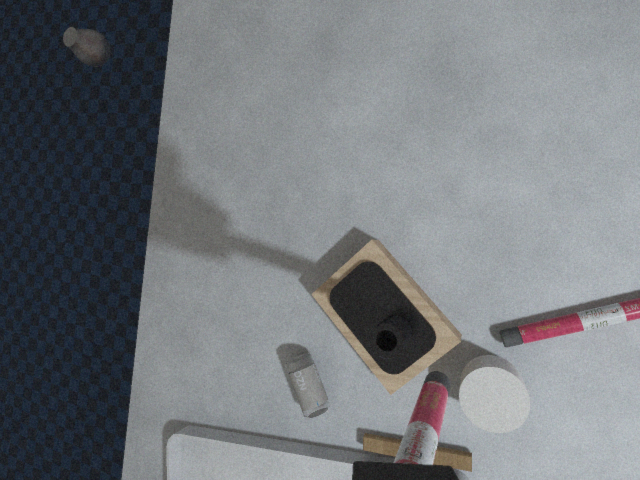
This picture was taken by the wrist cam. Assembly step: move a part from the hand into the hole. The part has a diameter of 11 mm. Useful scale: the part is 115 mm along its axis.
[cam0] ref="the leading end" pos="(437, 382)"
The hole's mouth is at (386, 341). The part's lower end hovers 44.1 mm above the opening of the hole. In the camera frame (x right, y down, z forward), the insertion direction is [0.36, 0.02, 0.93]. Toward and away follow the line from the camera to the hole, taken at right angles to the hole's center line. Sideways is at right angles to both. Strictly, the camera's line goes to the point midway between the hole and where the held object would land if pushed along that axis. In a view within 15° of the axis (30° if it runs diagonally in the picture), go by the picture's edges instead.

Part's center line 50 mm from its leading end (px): (419, 445)
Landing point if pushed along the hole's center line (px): (444, 356)
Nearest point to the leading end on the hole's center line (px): (367, 361)

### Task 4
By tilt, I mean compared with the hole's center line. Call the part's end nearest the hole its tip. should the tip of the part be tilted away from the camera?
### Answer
yes

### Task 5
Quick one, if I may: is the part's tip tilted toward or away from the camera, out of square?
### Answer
Toward

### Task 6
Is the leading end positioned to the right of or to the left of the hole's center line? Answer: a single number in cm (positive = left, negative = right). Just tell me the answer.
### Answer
-3.1

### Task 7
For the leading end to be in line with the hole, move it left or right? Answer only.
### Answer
Left
